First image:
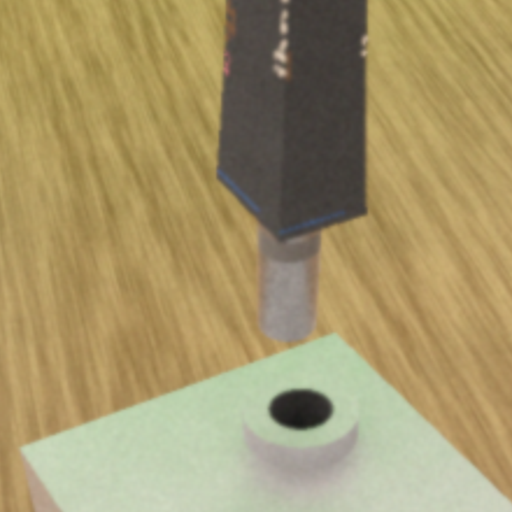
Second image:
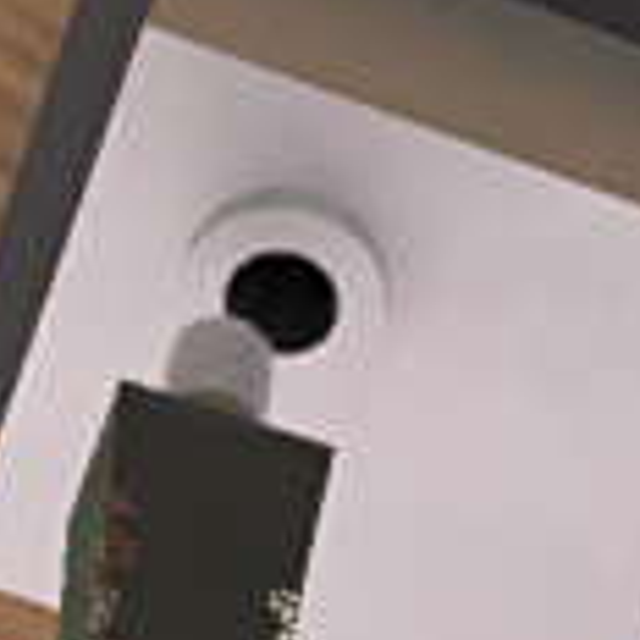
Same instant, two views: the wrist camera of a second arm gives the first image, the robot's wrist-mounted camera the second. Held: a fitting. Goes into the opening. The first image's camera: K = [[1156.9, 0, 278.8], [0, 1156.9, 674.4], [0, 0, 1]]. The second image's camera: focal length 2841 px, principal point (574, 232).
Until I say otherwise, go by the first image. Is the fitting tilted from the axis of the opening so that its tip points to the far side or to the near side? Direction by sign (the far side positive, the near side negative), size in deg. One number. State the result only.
2

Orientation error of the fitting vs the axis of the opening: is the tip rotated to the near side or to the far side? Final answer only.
Far side

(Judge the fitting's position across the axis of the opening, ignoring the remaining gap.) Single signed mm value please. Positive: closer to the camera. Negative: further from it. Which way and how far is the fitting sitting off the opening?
-3

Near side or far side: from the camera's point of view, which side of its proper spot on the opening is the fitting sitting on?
Far side

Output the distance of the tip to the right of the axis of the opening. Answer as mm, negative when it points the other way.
-2

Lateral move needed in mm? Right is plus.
2 mm
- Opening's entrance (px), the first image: (300, 408)
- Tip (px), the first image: (286, 323)
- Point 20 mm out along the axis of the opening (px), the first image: (301, 270)
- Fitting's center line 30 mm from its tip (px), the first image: (293, 79)
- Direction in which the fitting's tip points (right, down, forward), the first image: [-0.02, 0.59, 0.81]
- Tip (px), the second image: (221, 360)
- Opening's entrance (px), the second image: (281, 303)
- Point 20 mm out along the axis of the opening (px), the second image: (249, 434)
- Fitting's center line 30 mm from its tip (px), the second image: (183, 594)
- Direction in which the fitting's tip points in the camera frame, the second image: [-0.04, -0.42, 0.91]
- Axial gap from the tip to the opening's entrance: 11 mm
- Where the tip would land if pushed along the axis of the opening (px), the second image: (240, 291)
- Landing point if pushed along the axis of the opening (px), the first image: (287, 396)

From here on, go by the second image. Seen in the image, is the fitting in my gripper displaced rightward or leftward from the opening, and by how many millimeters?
Leftward, 3 mm

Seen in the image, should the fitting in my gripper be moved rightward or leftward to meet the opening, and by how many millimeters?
Rightward, 3 mm

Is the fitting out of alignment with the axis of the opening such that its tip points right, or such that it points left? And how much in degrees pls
Left, 3°

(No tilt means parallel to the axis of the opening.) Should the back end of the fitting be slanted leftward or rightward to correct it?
It should be slanted leftward.
